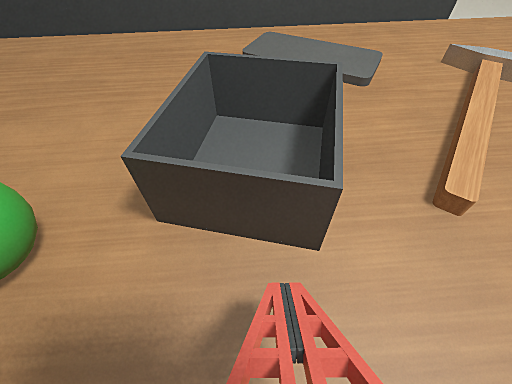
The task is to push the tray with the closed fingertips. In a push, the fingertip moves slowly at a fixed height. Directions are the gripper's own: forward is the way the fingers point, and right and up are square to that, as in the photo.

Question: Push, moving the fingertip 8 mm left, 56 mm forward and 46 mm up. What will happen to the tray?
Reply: It slides along with almost no turn.

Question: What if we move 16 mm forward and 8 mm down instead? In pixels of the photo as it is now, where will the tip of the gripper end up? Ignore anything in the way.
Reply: [280, 284]

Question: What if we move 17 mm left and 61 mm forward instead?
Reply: [247, 234]

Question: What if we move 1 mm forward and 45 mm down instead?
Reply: [283, 382]
